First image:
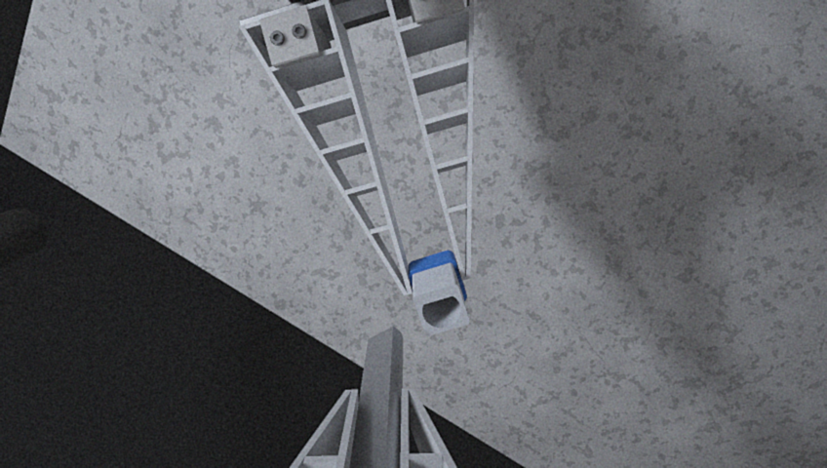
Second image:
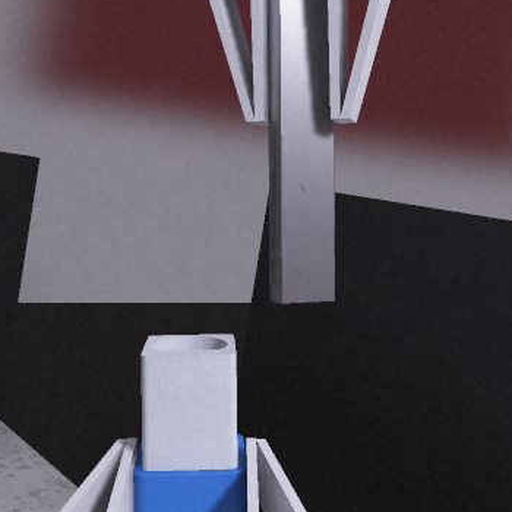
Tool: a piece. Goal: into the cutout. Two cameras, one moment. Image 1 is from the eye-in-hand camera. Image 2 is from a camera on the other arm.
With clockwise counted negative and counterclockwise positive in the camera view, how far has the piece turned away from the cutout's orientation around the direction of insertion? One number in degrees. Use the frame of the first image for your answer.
+11.7°

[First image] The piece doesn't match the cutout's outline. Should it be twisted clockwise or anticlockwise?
clockwise

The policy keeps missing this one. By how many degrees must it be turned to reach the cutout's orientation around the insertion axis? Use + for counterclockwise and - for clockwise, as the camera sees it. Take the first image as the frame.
-11.7°

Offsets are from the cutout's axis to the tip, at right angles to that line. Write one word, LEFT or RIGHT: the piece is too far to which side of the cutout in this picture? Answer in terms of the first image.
LEFT

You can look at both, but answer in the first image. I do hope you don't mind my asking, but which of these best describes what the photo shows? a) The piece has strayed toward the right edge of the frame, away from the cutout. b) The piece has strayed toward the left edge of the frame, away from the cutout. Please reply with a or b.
b

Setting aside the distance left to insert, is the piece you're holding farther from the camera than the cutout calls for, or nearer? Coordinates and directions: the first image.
Farther

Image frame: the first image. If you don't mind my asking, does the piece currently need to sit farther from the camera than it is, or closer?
closer

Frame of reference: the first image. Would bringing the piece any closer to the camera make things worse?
No
